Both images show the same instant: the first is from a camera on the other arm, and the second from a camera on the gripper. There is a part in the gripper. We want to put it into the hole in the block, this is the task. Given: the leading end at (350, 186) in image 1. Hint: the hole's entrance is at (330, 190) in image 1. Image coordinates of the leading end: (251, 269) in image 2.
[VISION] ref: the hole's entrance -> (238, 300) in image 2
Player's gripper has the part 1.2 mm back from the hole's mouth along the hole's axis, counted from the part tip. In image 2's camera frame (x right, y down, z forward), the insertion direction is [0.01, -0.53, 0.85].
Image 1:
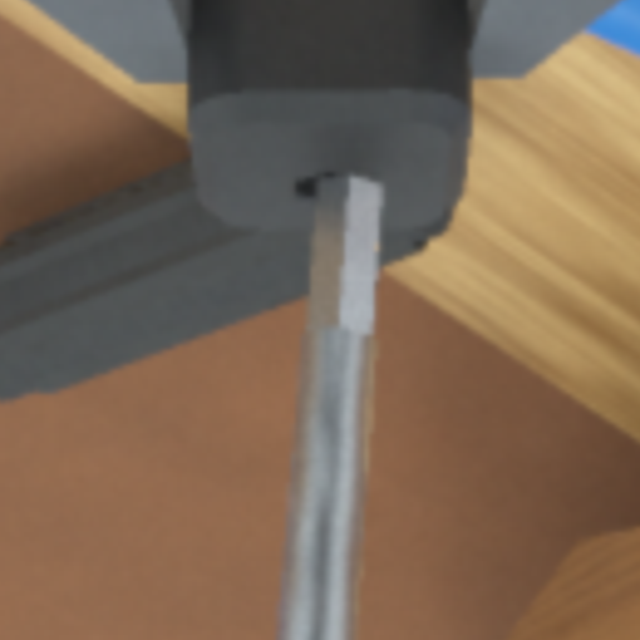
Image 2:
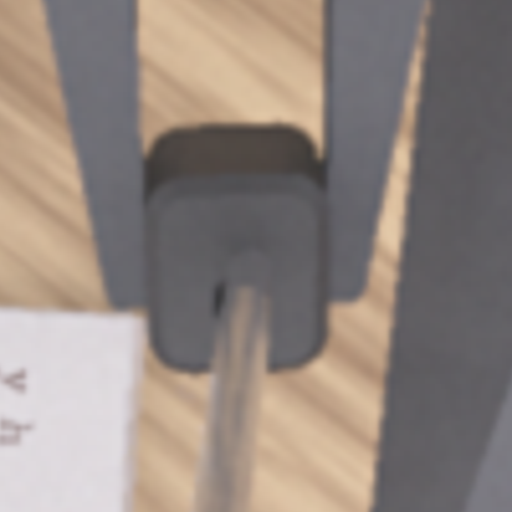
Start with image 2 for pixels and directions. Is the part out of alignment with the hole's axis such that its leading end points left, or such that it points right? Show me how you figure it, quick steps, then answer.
Leading end at (251, 269)
30 mm back along its center line: (234, 402)
If it were straight, that would be at (265, 405)
The difference has a component of 30.2 px left
At about 12.18 px/mm, that's 30.2 / 12.18 = 2.5 mm
Its back end leans asin(2.5 / 30) = 5° that way, so its leading end points right
Answer: right

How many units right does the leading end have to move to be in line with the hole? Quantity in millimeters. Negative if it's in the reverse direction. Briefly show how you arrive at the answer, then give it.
Leading end at (251, 269), hole at (238, 300)
Gap along the axis ≈ 1.2 mm
Pushed straight in, it lands at (251, 264)
Its miss has a component of 15.8 px right
Scale that way ≈ 10.75 px/mm
Offset = 15.8 / 10.75 = 1.5 mm
Answer: -1.5

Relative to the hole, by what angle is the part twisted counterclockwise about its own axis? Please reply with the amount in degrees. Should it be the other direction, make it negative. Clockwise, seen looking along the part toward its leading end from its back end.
0
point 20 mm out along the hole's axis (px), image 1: (334, 503)
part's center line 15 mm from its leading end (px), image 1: (332, 421)
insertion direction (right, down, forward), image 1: [-0.01, -0.88, 0.47]
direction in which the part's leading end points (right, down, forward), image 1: [0.08, -0.88, 0.48]
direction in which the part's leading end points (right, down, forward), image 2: [0.10, -0.52, 0.85]
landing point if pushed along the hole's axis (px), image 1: (350, 167)
